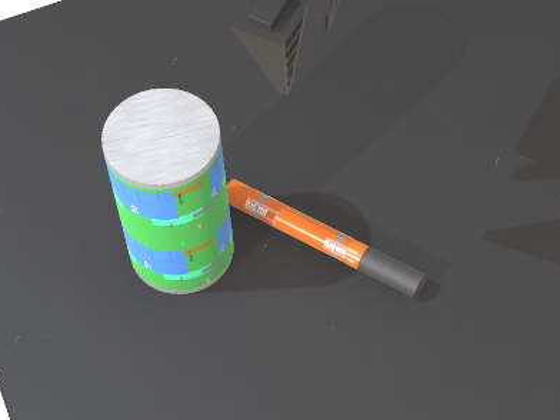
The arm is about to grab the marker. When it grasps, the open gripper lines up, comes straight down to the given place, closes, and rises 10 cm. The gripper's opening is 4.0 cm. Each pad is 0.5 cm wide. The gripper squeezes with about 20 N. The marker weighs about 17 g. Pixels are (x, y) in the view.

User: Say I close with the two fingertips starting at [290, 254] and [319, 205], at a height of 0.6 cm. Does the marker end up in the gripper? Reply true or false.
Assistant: true
